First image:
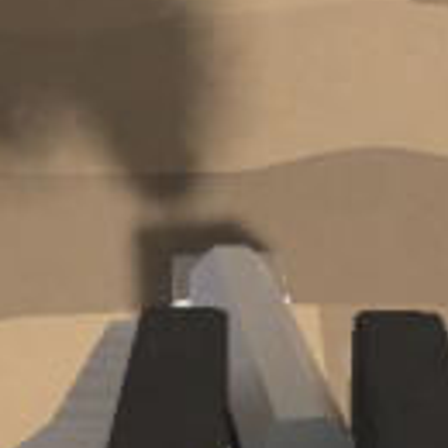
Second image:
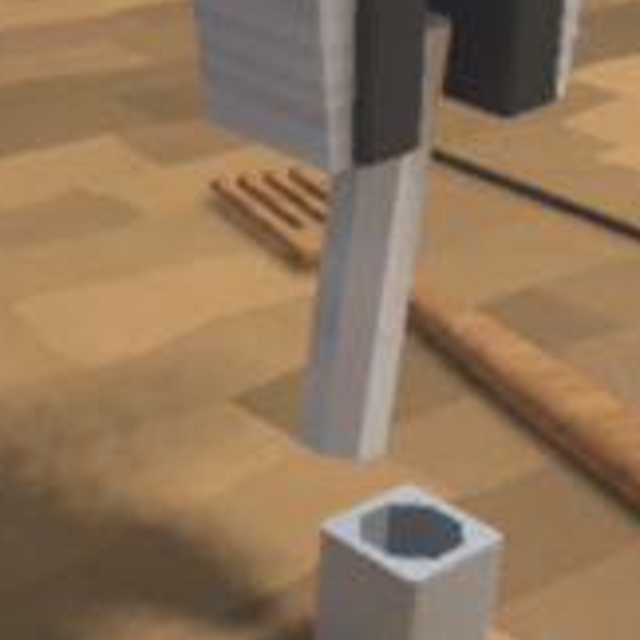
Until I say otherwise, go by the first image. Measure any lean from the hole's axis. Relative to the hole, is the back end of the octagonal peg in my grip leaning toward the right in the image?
Yes
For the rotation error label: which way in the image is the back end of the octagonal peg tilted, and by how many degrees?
Right, 5°
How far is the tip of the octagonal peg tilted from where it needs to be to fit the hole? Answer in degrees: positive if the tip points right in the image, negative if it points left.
-5°
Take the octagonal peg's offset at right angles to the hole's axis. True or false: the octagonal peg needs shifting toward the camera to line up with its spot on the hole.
False
